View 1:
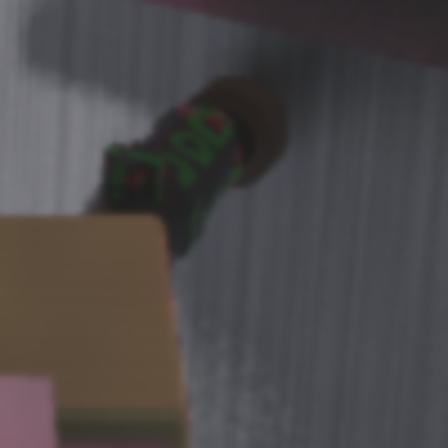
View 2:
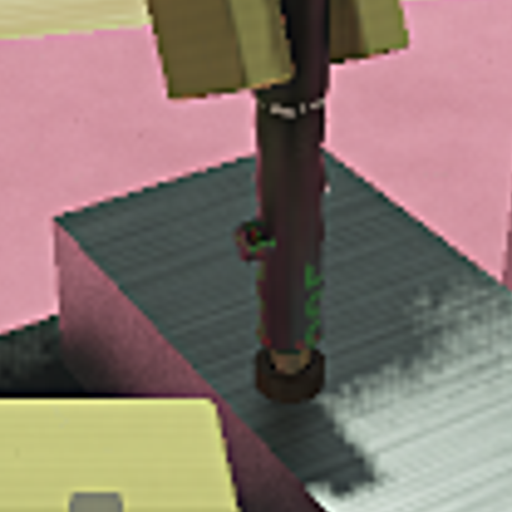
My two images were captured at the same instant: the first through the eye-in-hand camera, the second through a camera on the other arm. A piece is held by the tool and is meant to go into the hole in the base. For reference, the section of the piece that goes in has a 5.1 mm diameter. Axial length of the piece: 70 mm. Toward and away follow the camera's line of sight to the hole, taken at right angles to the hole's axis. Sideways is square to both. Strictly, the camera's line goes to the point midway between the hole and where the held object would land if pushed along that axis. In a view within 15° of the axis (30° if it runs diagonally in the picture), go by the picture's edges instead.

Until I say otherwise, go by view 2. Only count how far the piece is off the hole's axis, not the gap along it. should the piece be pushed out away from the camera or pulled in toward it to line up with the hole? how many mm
pushed out away from the camera, 1.4 mm
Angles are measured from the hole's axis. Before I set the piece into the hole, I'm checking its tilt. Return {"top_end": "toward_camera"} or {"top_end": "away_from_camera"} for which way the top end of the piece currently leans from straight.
{"top_end": "away_from_camera"}
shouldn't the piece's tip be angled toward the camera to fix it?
no
